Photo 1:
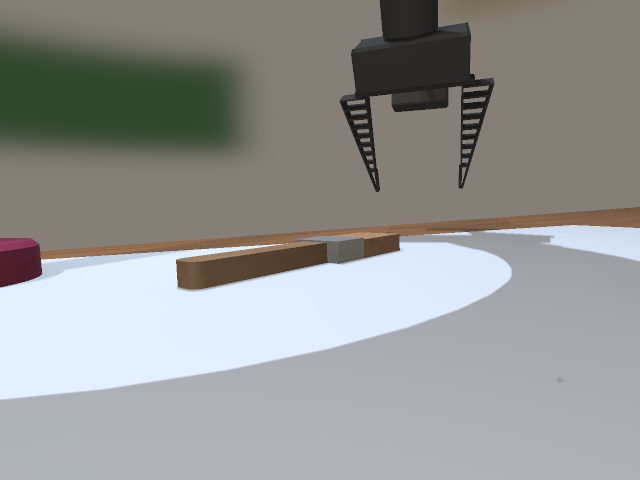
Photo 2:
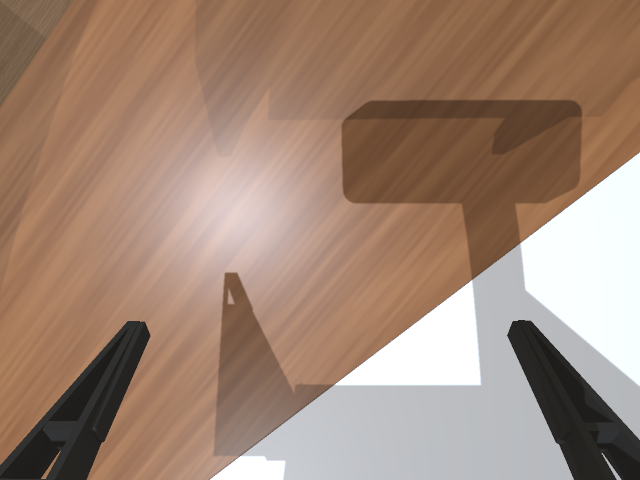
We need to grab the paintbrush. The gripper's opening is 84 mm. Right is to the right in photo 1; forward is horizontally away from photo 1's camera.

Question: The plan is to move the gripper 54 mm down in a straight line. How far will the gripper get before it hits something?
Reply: About 47 mm
